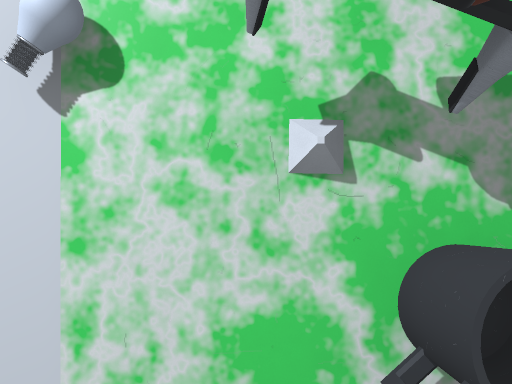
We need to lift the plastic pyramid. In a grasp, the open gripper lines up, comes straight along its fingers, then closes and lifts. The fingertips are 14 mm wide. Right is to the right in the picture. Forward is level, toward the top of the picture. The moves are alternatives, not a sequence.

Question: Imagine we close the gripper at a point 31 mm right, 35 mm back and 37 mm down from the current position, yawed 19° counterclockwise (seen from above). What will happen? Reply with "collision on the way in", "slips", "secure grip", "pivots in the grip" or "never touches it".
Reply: collision on the way in

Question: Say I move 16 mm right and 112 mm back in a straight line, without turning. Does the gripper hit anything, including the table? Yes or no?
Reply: Yes
